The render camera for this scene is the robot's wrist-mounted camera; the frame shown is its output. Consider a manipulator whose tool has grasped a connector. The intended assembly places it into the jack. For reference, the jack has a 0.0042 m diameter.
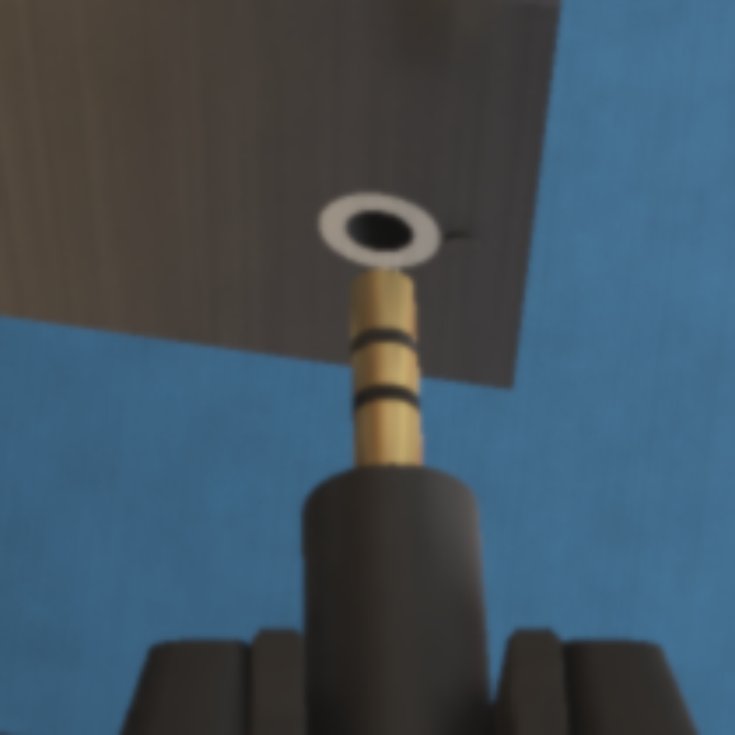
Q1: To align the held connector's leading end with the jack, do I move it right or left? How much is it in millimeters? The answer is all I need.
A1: 0.6 mm left
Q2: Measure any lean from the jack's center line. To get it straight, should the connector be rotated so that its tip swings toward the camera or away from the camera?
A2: Toward the camera
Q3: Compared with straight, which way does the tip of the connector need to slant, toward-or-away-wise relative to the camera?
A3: Toward the camera
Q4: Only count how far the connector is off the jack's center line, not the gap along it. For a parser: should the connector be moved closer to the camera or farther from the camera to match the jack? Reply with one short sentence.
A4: It should be moved farther from the camera.
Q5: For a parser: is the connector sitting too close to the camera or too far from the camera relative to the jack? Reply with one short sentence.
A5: It is too close to the camera.
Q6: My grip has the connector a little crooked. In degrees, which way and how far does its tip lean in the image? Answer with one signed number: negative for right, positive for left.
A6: 9°
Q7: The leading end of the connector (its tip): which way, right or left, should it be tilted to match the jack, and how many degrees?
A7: Right, 9°
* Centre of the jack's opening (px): (379, 230)
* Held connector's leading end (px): (380, 281)
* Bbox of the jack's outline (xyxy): [344, 209, 414, 251]
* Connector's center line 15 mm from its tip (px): (390, 529)
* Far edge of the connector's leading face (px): (378, 294)
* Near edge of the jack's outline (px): (382, 210)
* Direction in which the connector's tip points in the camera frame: [0.00, -0.66, 0.75]
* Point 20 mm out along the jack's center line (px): (328, 536)
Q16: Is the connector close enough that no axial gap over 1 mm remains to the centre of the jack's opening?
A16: No
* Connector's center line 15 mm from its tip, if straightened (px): (340, 531)
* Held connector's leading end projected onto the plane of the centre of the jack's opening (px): (400, 156)
